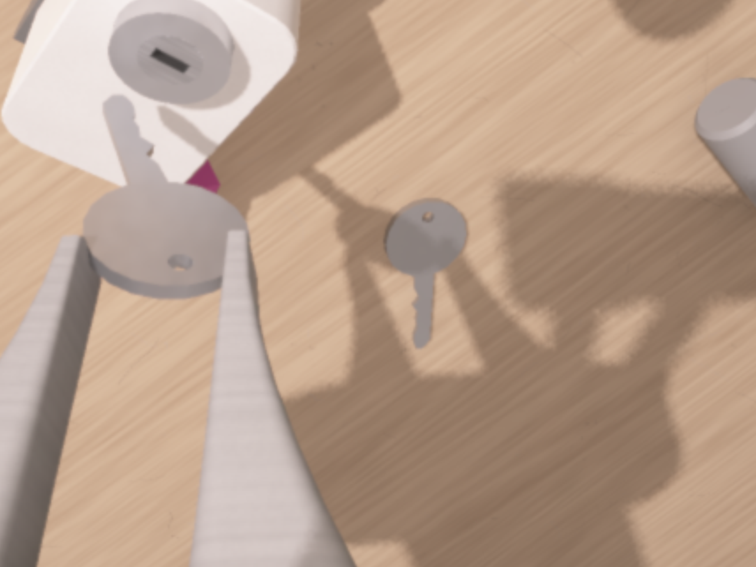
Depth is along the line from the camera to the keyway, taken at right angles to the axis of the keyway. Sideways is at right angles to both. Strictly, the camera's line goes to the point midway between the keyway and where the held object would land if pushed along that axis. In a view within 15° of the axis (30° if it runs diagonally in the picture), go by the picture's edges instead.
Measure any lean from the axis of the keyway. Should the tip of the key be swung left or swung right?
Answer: It should be swung right.

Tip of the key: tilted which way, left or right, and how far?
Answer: 18.1° to the left

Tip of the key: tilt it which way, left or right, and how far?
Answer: 18.1° to the right

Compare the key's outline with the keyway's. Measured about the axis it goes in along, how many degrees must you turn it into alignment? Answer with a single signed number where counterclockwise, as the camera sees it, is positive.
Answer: -22.3 degrees

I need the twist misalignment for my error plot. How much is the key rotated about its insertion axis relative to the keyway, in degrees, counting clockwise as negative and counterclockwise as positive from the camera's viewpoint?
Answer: 22.3°

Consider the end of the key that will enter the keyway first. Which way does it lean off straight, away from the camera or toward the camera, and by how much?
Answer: Away from the camera, 14.8°

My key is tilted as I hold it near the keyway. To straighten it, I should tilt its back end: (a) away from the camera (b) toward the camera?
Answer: a

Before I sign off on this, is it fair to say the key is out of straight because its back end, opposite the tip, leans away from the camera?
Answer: No

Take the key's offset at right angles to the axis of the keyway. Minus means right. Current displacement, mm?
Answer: 8.2 mm

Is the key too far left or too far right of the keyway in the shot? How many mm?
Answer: Left, 8.2 mm

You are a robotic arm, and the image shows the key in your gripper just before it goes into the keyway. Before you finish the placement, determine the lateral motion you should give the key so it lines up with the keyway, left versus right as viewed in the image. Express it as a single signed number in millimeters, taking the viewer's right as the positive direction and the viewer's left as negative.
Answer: +8.2 mm

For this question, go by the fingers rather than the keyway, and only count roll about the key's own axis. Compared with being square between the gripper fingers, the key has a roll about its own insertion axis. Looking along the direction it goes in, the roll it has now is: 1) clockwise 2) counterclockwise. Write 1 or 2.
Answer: 1

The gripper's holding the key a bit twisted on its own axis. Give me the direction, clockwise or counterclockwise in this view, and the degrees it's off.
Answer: Clockwise, 15.8°

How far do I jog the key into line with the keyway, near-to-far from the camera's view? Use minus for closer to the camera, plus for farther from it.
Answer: -9.1 mm
